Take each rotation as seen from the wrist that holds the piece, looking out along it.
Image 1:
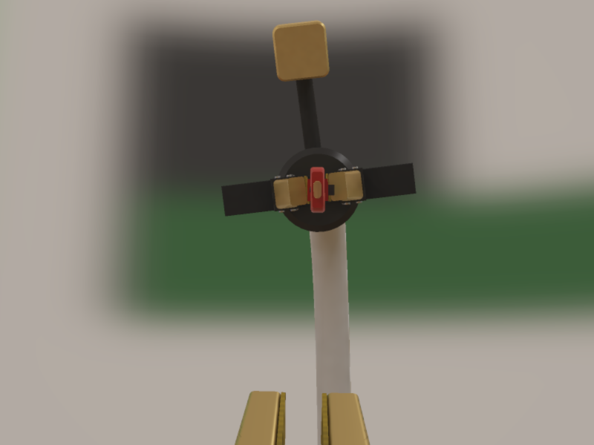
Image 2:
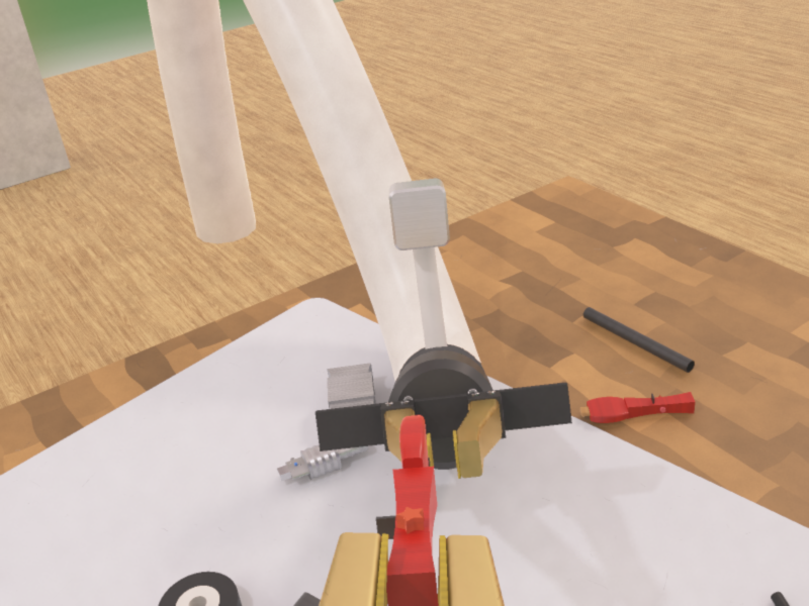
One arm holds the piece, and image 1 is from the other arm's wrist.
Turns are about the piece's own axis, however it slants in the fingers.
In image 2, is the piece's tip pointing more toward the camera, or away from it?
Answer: Away
